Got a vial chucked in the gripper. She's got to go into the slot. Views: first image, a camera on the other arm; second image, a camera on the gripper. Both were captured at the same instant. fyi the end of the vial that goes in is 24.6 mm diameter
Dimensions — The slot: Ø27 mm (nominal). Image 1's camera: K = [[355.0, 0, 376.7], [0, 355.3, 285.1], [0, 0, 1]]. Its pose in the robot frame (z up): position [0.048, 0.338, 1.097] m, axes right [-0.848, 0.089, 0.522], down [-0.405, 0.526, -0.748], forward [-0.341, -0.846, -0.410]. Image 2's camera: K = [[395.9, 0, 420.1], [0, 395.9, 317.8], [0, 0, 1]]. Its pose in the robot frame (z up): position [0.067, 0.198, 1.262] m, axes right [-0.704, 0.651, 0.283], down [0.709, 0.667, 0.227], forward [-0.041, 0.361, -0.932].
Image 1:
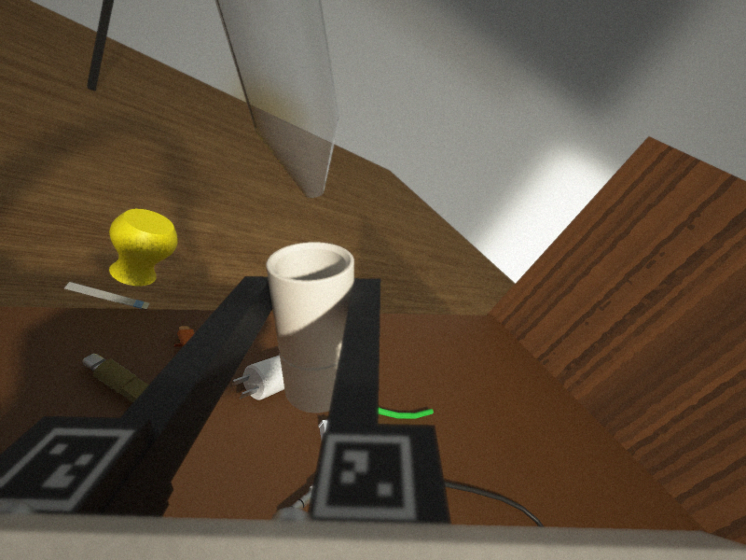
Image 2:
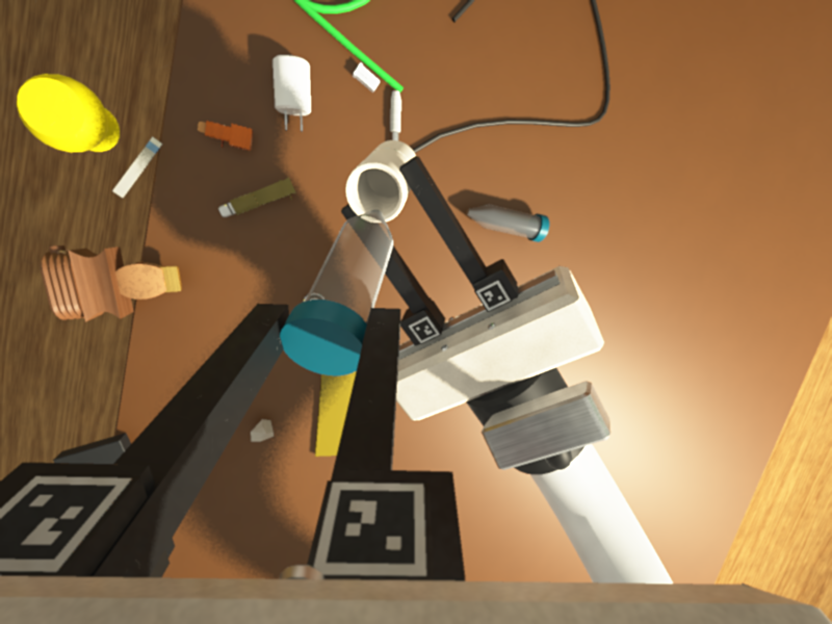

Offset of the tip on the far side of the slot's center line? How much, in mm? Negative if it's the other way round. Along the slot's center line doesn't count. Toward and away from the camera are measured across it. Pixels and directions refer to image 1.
-6.0
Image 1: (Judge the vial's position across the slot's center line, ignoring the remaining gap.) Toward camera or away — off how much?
6.0 mm toward the camera.
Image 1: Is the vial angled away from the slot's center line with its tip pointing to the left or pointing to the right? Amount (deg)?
right, 9.2 degrees
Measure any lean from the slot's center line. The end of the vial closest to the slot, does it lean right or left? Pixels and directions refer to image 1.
It leans right.
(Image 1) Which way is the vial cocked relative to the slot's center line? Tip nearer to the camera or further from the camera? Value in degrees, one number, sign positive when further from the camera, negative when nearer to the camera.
6.7
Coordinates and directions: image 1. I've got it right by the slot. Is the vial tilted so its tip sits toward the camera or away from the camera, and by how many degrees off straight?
Tip away from the camera, 6.7°
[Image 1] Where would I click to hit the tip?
(314, 193)
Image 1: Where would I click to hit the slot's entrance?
(310, 259)
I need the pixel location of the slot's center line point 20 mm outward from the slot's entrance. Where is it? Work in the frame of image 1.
(307, 209)
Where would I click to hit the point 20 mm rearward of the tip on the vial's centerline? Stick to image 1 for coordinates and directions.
(299, 130)
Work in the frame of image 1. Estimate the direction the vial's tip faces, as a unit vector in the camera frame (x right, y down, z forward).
[0.10, 0.76, 0.64]
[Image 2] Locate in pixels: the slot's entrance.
(375, 194)
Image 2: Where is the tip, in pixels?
(376, 214)
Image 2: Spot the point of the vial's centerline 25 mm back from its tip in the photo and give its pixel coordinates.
(365, 243)
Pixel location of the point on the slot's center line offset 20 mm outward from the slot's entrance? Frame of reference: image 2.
(367, 205)
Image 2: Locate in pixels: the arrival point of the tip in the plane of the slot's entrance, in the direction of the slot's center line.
(386, 198)
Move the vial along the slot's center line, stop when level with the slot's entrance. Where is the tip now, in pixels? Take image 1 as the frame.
(318, 267)
